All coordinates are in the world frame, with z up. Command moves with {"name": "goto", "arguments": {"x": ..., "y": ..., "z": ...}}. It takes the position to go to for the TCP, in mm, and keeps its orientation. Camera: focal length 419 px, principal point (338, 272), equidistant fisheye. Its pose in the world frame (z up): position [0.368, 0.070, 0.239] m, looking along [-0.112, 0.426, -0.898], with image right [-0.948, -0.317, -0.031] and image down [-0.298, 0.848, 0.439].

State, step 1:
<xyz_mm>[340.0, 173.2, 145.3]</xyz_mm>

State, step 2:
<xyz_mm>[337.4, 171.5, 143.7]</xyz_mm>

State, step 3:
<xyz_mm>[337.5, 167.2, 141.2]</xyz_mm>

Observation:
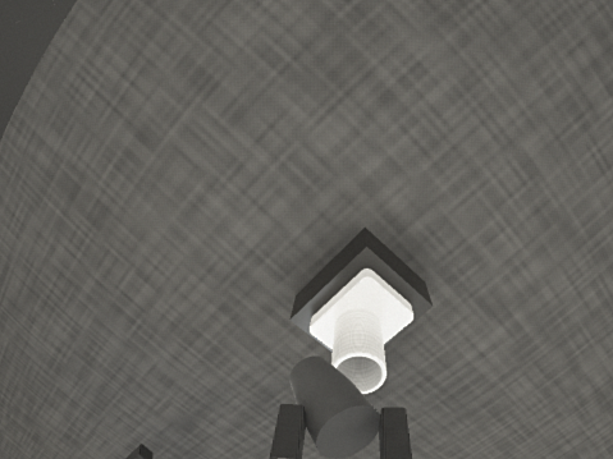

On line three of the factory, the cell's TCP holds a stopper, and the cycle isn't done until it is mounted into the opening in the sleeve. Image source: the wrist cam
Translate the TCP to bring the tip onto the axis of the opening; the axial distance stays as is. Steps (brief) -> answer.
Now at [337.5, 167.2, 141.2]
Move by [-27.1, 19.4, 0.0]
x: 337.5 - 27.1 = 310.4
y: 167.2 + 19.4 = 186.6
z: 141.2 + 0.0 = 141.2
Answer: {"name": "goto", "arguments": {"x": 310.4, "y": 186.6, "z": 141.2}}

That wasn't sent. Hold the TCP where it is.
{"name": "goto", "arguments": {"x": 337.5, "y": 167.2, "z": 141.2}}
